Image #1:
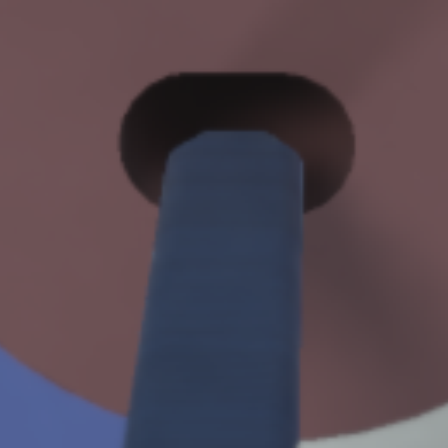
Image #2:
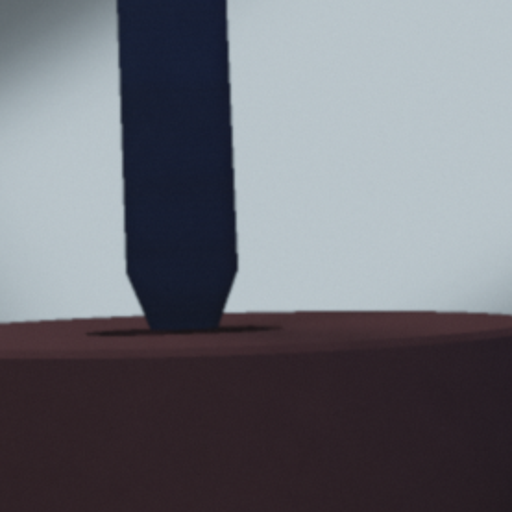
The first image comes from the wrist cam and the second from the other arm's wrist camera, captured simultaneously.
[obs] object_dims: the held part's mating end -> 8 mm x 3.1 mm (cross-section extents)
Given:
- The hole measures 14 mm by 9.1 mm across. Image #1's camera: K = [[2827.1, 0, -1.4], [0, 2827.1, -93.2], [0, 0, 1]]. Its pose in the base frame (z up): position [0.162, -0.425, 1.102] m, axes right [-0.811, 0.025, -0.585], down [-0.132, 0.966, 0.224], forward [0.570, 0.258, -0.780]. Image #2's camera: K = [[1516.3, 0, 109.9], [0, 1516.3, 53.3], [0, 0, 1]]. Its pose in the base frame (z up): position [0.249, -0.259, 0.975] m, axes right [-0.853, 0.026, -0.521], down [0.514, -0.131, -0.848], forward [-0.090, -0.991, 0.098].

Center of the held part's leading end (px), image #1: (236,145)
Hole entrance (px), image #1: (236,144)
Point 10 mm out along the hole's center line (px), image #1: (231,205)
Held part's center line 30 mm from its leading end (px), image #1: (218,353)
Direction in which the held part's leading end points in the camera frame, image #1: [0.11, -0.26, 0.96]
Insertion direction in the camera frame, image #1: [0.11, -0.26, 0.96]
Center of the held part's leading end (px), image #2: (184,328)
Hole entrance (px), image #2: (184,330)
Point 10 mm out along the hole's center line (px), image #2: (179,188)
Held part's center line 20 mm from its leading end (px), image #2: (173,47)
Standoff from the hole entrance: 0.1 mm
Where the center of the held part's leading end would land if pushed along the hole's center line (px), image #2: (184,330)
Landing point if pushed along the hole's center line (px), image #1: (236,144)
